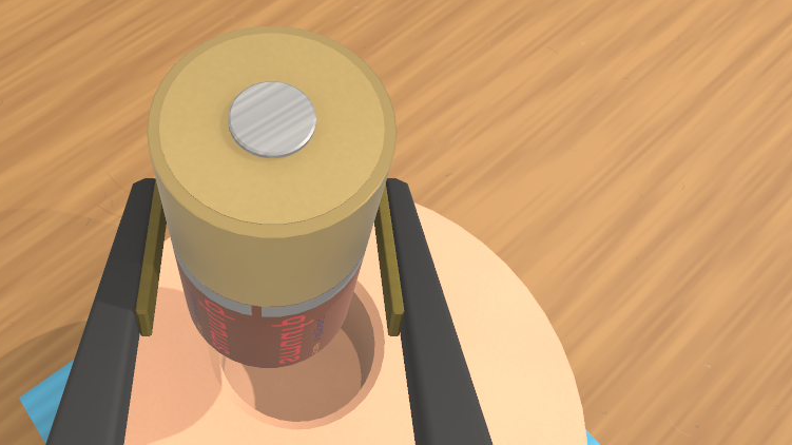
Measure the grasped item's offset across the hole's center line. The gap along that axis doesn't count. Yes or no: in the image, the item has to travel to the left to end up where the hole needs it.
No
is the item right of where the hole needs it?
no
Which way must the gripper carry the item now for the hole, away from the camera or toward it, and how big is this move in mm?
Toward the camera, 2 mm.
